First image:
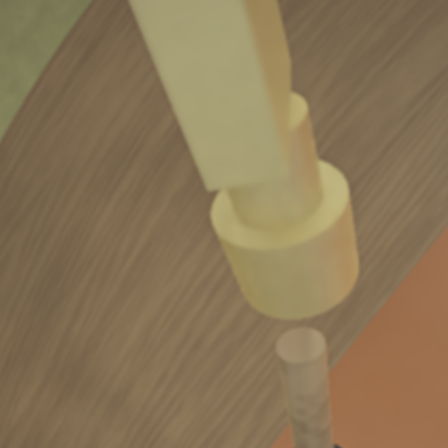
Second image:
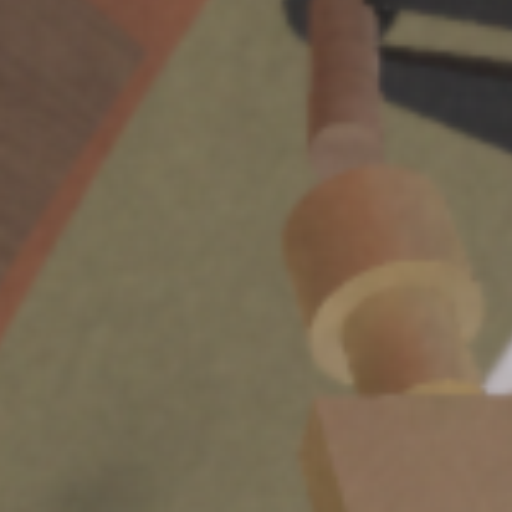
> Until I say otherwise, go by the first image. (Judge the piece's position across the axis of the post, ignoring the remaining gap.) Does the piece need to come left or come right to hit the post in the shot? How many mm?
Left, 1 mm
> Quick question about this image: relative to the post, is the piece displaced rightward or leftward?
It's displaced rightward.
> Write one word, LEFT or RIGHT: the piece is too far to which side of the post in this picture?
RIGHT
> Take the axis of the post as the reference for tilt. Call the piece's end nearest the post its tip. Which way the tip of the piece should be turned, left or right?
It should be turned to the left.
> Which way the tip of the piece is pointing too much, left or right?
It points too much to the right.
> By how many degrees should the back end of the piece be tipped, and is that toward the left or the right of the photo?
6°, toward the right.
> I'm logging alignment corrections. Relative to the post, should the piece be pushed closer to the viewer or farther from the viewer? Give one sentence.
It should be pushed farther from the viewer.
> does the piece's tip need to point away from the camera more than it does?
no
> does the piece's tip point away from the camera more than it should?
yes
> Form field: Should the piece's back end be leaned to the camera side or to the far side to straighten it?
The back end should be leaned 12° to the far side.
